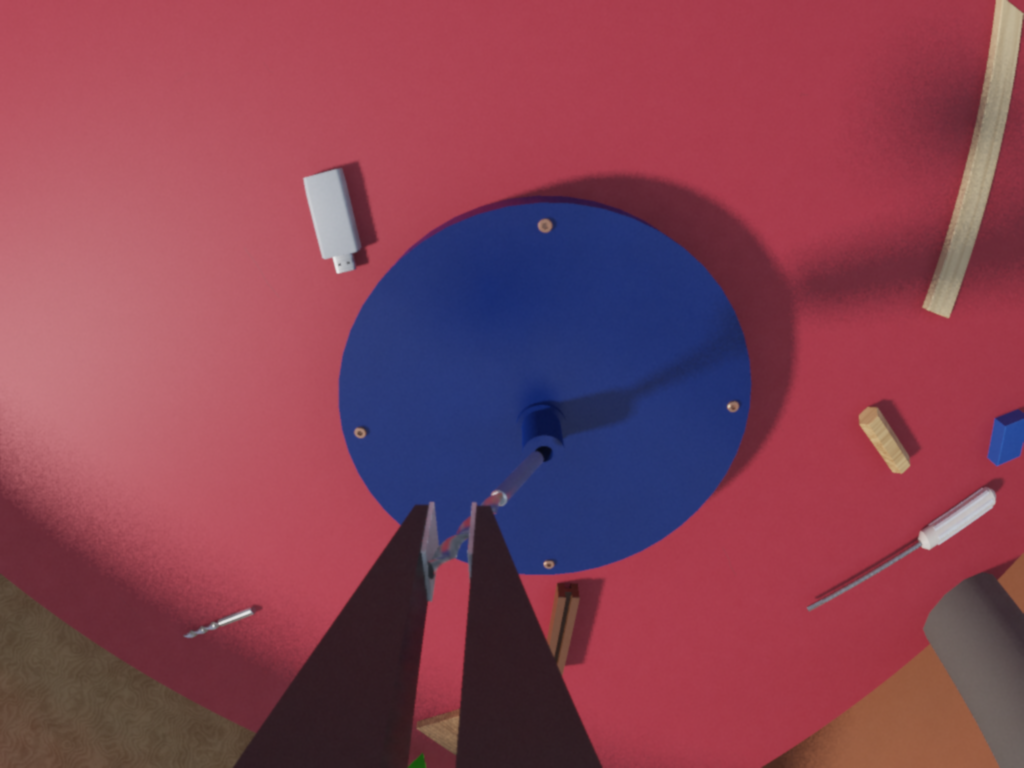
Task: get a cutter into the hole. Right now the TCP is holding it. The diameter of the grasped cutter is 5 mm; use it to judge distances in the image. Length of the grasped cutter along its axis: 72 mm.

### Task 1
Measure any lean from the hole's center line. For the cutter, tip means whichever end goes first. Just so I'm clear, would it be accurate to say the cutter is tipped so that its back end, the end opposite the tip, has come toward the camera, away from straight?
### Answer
Yes

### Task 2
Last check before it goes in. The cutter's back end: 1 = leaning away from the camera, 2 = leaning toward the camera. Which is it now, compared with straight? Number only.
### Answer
2

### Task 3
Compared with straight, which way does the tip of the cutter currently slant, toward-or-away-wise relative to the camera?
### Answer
Away from the camera

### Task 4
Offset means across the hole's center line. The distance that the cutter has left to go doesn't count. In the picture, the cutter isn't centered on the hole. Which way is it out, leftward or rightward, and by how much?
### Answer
Leftward, 2.5 mm

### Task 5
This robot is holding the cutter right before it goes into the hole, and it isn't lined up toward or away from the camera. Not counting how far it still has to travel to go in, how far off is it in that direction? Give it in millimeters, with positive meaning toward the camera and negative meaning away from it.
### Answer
+3.2 mm

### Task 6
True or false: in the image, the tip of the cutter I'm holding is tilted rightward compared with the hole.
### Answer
True

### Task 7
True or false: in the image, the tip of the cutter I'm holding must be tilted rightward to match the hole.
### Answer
False
